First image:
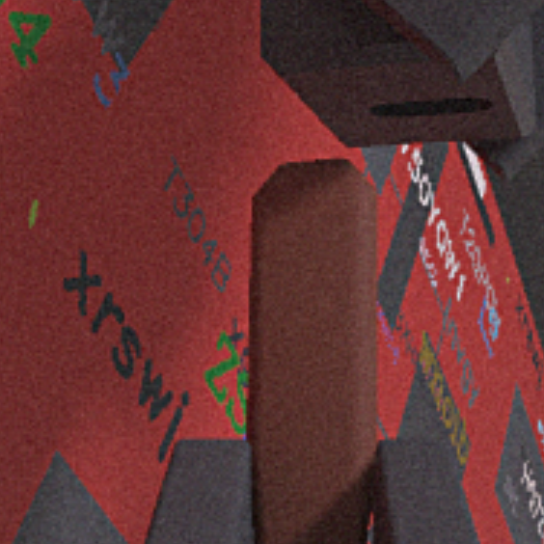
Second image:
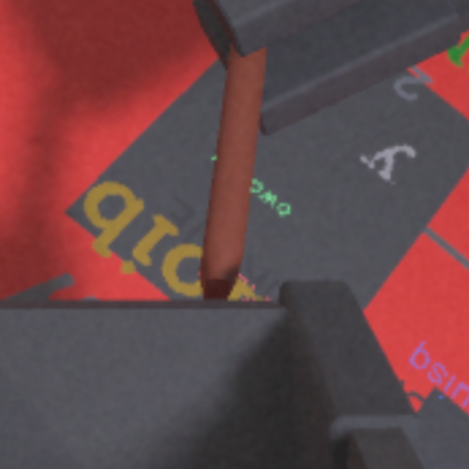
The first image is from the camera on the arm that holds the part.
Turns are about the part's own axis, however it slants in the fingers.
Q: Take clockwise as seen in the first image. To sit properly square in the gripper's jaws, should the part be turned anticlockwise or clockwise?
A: clockwise

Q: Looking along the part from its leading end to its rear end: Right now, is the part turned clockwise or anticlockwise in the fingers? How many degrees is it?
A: clockwise, 15°

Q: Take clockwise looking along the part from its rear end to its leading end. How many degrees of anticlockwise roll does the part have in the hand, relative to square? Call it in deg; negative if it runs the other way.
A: +15

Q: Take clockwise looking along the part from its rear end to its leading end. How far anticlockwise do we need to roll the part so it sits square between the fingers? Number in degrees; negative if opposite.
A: -15
